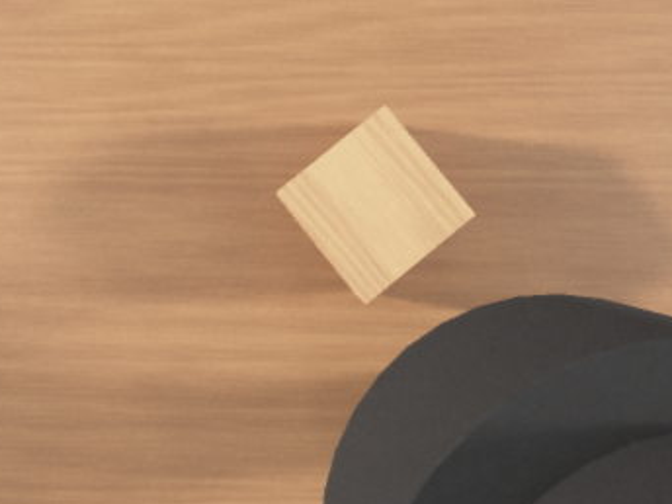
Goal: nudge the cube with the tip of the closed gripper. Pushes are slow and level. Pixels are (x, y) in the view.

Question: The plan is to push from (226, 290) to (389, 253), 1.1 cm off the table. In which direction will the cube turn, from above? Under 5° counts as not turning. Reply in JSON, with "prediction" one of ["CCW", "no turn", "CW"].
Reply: {"prediction": "CCW"}
